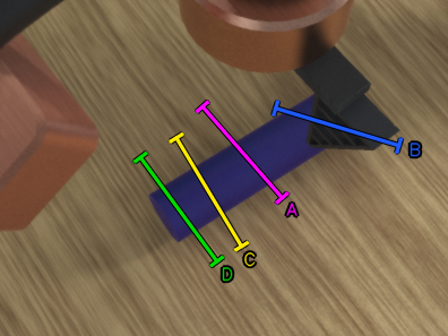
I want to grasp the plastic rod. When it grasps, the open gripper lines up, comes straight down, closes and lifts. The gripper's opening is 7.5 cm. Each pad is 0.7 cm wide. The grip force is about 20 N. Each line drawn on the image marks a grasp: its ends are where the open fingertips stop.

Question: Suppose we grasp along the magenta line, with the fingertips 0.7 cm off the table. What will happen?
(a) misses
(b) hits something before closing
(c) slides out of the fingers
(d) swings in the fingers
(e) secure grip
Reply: e
